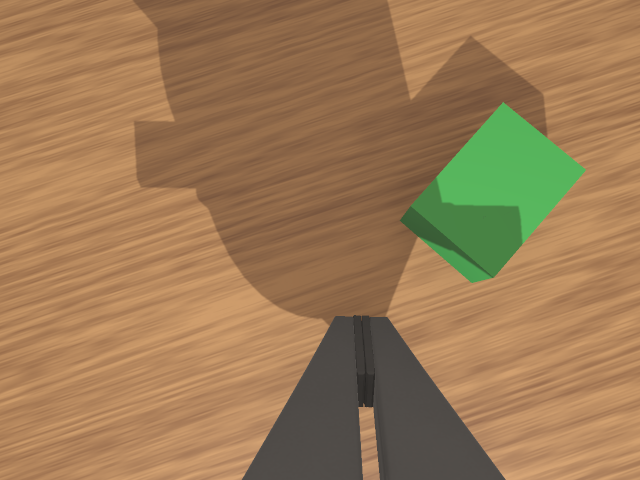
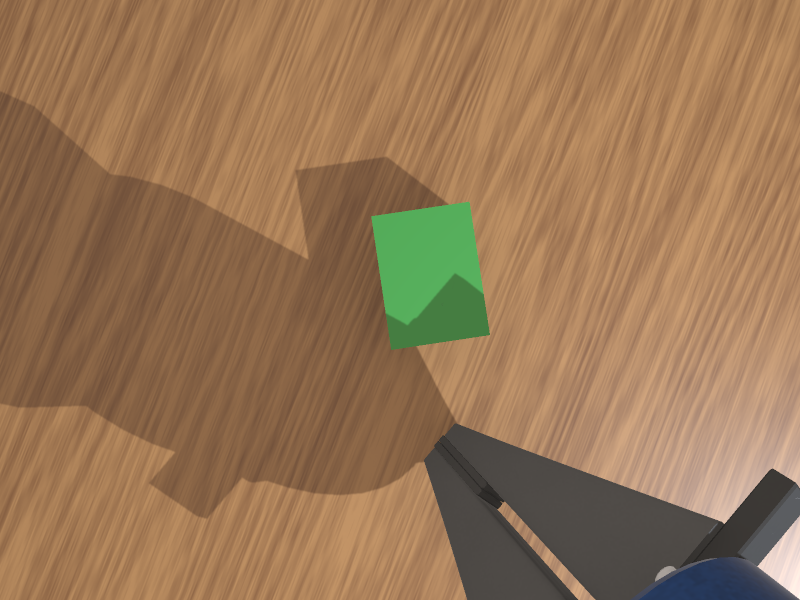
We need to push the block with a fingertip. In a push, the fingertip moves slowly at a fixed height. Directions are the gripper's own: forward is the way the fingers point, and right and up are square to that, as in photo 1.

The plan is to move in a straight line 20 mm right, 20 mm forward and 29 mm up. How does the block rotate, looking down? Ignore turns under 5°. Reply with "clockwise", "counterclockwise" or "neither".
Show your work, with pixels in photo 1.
The push goes from (360, 330) to (427, 216).
In photo 1, it goes mostly up.
The center of mass is at (486, 196). Projected to the push's height, it's at (482, 200).
The push's line passes left of the center of mass.
Pushing up, left of the center of mass, turns it clockwise.
Answer: clockwise
